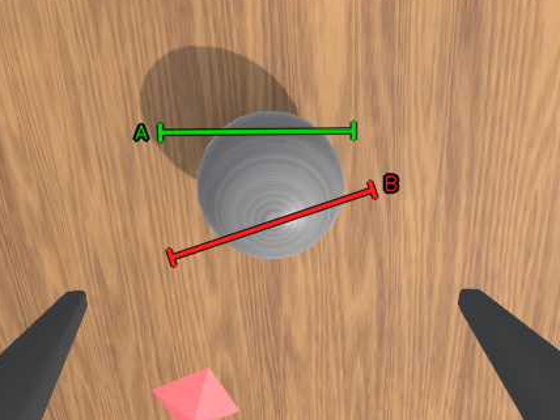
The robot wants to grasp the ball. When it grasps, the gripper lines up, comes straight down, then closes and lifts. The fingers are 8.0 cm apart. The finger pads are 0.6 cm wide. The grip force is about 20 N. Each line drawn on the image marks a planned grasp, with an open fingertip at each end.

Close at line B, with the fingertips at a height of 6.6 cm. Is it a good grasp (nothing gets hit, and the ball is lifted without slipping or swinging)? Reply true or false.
false
